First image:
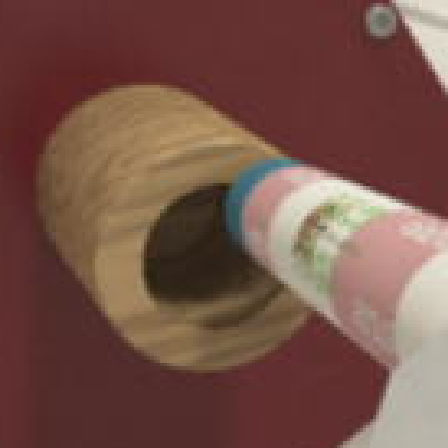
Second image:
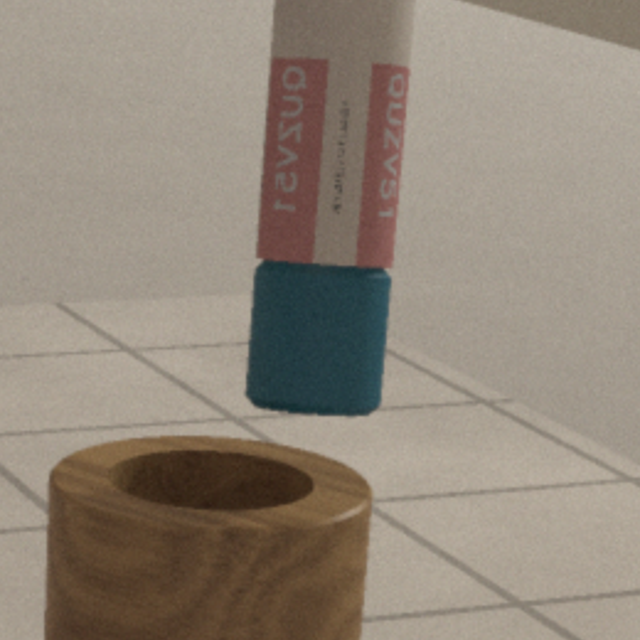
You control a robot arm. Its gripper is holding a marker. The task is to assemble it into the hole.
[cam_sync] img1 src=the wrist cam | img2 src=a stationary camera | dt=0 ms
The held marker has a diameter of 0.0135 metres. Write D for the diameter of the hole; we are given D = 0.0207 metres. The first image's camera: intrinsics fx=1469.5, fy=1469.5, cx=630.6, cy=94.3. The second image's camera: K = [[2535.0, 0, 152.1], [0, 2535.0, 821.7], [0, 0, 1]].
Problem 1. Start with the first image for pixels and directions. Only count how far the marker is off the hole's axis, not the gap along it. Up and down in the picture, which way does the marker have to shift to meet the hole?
Down

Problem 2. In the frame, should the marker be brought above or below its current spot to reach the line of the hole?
Below

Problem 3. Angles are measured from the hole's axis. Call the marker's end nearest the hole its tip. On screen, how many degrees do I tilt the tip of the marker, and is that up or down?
8°, up

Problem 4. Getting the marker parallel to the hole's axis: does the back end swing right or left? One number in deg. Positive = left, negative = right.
-7

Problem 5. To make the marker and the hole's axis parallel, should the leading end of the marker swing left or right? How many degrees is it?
Left, 7°

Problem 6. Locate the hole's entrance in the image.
[219, 256]

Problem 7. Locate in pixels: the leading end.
[275, 208]

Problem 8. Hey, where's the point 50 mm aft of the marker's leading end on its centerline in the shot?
[364, 260]

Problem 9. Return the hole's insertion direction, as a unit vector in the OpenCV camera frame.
[-0.51, -0.17, 0.84]

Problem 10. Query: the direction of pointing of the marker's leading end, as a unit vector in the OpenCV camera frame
[-0.40, -0.04, 0.92]

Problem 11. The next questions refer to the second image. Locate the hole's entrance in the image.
[211, 479]

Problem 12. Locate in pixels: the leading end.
[312, 410]

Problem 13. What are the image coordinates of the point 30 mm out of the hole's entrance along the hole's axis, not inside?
[228, 174]

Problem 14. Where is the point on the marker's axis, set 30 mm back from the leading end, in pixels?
[337, 96]

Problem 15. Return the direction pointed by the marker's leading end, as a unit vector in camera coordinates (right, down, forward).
[-0.07, 0.97, 0.24]

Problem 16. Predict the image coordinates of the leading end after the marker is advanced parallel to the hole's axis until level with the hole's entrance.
[307, 480]

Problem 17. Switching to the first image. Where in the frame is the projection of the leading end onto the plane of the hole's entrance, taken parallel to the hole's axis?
[259, 196]
